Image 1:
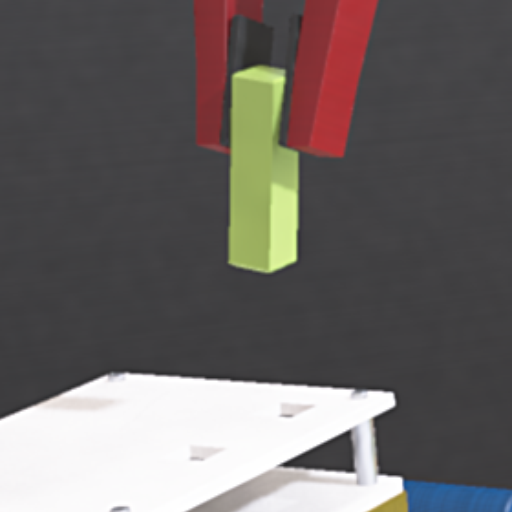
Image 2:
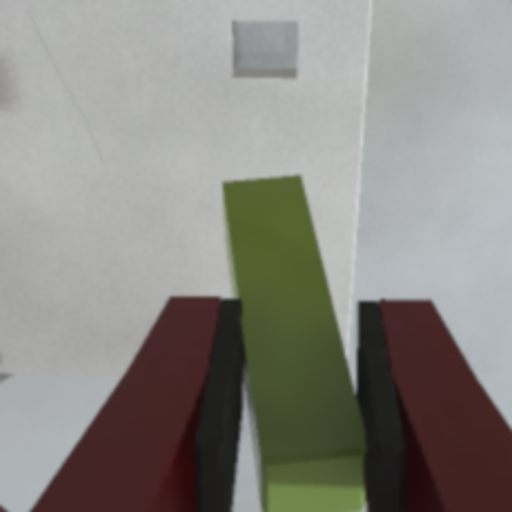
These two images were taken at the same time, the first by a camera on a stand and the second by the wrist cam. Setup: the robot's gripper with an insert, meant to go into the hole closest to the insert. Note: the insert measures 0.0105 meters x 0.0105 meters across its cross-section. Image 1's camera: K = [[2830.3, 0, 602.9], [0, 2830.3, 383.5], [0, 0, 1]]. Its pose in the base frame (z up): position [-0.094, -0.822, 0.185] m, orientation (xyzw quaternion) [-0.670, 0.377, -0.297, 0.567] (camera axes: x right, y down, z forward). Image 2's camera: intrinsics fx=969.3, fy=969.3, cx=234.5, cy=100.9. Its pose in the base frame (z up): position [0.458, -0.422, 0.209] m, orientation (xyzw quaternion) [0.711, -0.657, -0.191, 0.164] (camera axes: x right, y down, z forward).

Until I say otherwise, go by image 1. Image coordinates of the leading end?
(262, 263)
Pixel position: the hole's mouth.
(285, 409)
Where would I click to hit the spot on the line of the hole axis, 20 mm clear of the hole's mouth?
(276, 323)
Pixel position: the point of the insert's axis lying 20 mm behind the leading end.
(264, 175)
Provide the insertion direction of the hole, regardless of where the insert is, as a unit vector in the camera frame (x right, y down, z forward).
[0.07, 0.96, 0.26]
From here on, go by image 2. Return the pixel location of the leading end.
(261, 205)
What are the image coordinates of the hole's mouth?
(264, 50)
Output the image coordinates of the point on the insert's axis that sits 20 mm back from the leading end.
(282, 316)
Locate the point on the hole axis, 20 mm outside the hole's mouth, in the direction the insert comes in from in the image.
(260, 121)
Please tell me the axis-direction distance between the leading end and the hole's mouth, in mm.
34.4
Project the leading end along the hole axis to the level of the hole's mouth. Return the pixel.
(268, 69)
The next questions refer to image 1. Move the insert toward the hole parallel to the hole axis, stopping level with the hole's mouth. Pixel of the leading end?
(278, 414)
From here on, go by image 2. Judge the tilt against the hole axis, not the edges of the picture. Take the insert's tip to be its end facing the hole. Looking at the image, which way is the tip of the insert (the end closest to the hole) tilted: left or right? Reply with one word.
left
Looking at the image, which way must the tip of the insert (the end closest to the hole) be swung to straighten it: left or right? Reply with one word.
right
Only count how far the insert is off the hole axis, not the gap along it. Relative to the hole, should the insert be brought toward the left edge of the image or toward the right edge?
It should be brought toward the left edge.
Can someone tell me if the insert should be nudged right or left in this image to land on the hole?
It should be nudged left.
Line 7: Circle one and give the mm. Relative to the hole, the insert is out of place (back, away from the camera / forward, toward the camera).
Back, away from the camera, 3.7 mm
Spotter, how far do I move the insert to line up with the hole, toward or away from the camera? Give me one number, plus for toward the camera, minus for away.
+3.7 mm
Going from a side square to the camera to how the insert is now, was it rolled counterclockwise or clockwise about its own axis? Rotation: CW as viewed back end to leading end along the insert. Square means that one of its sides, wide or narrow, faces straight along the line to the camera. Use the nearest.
clockwise
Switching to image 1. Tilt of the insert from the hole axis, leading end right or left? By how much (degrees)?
7° left
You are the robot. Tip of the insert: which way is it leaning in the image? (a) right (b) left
b
